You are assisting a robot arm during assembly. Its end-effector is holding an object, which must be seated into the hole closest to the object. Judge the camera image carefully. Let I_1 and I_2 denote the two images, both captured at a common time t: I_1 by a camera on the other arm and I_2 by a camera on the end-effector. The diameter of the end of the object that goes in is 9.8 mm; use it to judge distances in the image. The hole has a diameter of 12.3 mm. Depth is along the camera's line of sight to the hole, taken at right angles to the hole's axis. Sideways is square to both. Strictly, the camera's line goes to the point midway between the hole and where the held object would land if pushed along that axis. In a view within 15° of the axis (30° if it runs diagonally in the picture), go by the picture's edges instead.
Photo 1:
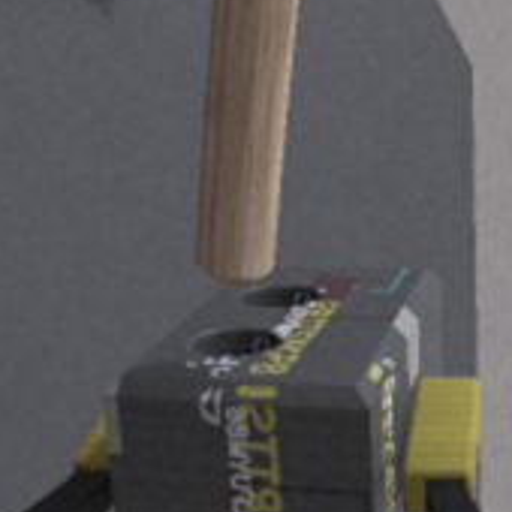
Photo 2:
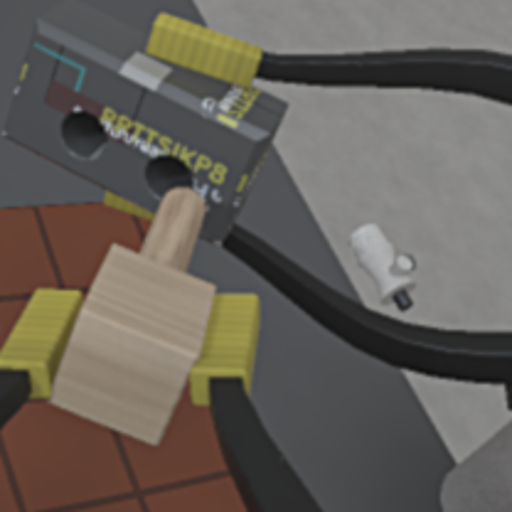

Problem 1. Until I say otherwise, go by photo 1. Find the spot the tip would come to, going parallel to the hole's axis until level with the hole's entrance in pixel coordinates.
(238, 359)

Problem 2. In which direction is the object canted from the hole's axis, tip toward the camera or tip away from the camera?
Away

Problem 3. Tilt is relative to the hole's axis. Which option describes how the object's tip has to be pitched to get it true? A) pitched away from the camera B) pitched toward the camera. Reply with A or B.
B

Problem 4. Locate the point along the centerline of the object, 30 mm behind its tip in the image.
(251, 38)

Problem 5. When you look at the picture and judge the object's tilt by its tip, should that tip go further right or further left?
The tip should go further right.

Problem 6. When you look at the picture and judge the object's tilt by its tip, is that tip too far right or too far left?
The tip is too far left.

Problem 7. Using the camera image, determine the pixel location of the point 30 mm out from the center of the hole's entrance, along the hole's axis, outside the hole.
(225, 114)

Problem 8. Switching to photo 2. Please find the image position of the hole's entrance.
(168, 178)

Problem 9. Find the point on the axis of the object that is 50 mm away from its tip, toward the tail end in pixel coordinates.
(144, 312)

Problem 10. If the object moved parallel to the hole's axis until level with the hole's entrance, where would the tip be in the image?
(199, 184)

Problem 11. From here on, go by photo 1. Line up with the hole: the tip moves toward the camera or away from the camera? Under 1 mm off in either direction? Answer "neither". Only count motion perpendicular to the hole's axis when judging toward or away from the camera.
Away

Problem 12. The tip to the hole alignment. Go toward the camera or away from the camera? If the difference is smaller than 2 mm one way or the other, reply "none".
Away

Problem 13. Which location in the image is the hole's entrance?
(236, 341)

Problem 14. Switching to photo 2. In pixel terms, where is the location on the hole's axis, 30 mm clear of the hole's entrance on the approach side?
(121, 240)

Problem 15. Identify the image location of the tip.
(184, 205)

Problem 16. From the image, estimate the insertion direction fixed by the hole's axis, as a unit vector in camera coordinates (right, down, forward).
[0.18, -0.37, 0.91]

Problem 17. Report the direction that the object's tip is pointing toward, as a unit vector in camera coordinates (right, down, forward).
[-0.01, -0.30, 0.95]

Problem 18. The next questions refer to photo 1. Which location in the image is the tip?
(233, 274)
